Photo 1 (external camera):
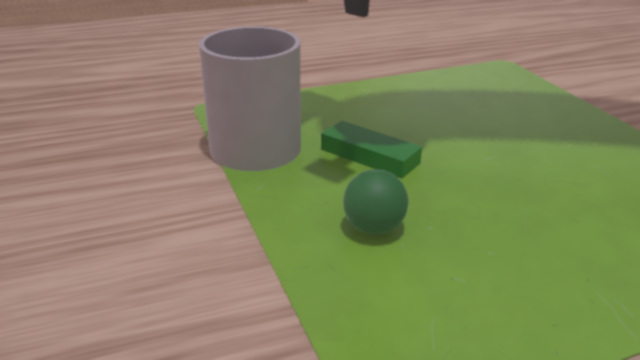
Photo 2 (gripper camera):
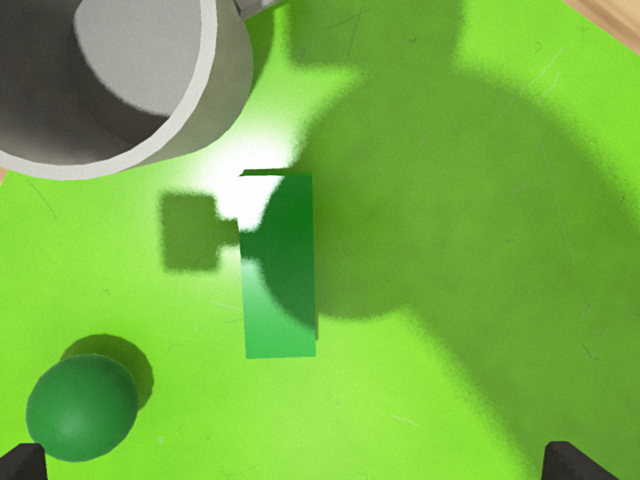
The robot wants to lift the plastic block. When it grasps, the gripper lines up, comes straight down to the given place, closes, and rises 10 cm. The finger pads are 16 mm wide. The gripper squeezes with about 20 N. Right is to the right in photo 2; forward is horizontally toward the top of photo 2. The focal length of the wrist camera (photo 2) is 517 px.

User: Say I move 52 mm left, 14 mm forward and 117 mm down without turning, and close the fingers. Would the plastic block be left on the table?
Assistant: Yes
